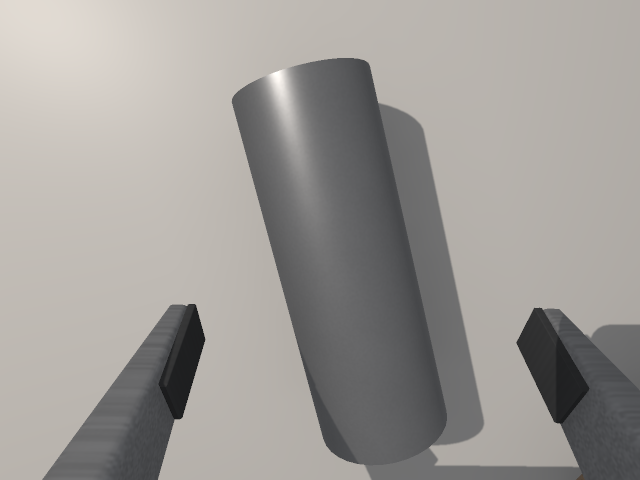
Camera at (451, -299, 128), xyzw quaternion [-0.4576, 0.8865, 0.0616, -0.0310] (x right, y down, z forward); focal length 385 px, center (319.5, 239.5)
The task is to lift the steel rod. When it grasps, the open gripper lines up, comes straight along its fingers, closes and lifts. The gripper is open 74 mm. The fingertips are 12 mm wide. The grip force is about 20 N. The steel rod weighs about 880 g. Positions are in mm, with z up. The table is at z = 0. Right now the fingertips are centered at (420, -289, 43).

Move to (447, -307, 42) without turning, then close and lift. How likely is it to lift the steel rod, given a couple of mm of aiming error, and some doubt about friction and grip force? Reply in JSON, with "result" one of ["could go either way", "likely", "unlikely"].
{"result": "unlikely"}

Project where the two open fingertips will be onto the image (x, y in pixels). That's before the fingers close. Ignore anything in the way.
(192, 177) and (529, 180)

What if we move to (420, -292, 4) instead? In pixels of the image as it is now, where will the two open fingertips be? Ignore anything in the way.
(244, 275) and (469, 277)
